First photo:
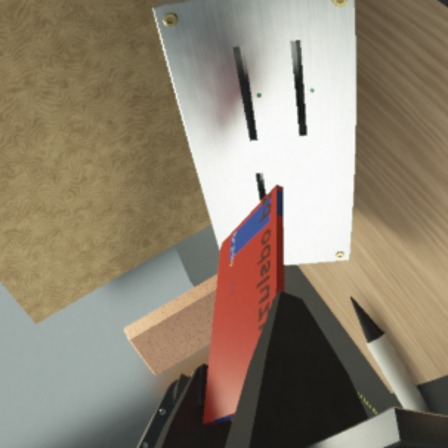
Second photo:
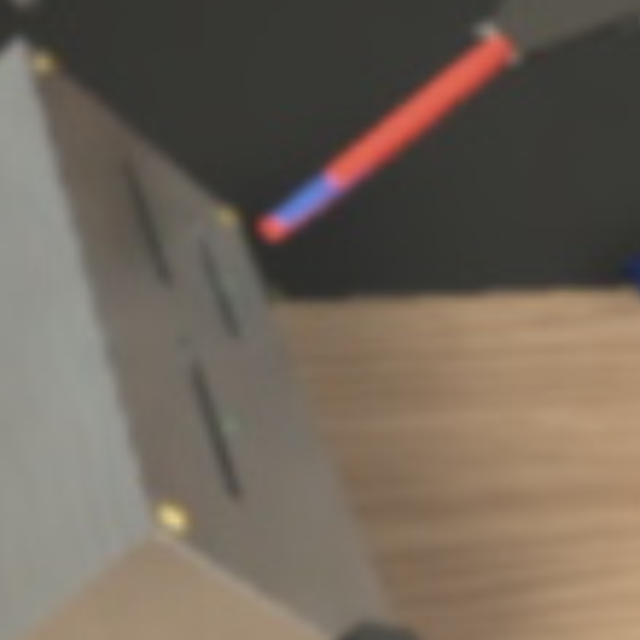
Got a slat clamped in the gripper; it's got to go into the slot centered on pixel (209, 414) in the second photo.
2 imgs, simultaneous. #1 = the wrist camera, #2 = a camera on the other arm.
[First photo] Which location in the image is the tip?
[249, 216]
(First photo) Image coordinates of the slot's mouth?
[264, 207]
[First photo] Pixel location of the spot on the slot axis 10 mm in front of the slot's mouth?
[264, 222]
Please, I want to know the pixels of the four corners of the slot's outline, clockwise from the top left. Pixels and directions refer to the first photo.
[254, 172], [263, 171], [272, 237], [265, 237]
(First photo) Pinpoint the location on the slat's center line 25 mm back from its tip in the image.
[246, 272]
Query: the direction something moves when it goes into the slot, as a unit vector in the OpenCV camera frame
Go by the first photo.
[0.02, -0.76, 0.65]
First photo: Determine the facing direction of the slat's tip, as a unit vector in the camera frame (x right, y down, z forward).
[0.05, -0.81, 0.58]
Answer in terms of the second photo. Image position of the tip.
[298, 214]
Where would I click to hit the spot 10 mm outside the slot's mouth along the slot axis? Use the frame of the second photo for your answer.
[254, 376]
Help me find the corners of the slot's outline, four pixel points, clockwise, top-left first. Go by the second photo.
[177, 333], [191, 343], [244, 503], [229, 493]
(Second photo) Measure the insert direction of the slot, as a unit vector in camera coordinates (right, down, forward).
[-0.77, 0.63, 0.01]
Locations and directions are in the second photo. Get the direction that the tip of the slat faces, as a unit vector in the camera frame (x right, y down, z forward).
[-0.78, 0.62, 0.09]
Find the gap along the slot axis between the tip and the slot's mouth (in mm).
30 mm
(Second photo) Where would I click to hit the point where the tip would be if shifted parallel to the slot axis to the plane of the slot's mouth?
[168, 320]
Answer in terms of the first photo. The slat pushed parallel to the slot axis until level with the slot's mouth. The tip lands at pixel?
[250, 168]
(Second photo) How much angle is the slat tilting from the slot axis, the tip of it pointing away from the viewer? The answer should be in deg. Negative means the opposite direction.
5
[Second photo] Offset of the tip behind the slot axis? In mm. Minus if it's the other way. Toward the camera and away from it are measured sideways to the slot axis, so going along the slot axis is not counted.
16
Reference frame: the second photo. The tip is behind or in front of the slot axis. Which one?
Behind
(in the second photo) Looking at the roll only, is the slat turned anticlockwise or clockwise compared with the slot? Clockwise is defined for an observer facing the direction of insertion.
Clockwise
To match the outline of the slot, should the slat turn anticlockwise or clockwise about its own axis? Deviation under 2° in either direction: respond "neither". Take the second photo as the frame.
Anticlockwise
